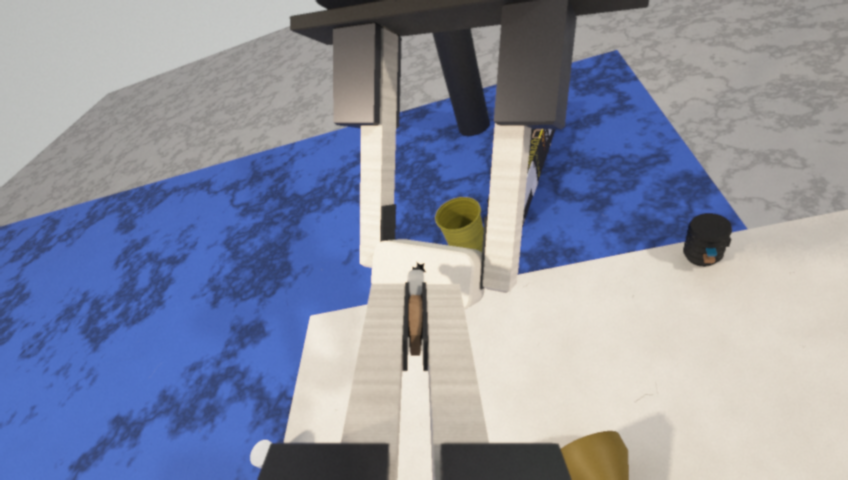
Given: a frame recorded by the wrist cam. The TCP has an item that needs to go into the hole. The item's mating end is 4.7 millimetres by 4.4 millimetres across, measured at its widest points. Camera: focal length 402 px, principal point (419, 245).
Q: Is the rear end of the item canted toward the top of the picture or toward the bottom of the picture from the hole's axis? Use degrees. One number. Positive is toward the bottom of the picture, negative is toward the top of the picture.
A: +28
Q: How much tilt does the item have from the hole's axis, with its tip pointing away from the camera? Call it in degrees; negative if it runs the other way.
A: +21
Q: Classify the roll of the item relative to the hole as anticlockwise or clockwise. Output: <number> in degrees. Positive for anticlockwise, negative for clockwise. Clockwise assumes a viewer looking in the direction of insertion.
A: 0
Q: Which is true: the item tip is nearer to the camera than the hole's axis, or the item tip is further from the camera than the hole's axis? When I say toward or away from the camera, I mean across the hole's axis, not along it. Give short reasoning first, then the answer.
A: Tip at (415, 269), hole at (419, 268)
Gap along the axis ≈ 8.9 mm
Pushed straight in, it lands at (426, 266)
Its miss has a component of 6.7 px nearer to the camera
Scale that way ≈ 2.26 px/mm
Offset = 6.7 / 2.26 = 3.0 mm
So: Nearer
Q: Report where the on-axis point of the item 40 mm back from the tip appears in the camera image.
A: (415, 338)
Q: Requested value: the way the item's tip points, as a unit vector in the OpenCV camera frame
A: [-0.01, -0.43, 0.90]
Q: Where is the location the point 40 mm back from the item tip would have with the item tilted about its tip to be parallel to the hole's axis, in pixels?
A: (349, 286)
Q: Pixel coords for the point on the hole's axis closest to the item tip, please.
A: (409, 271)
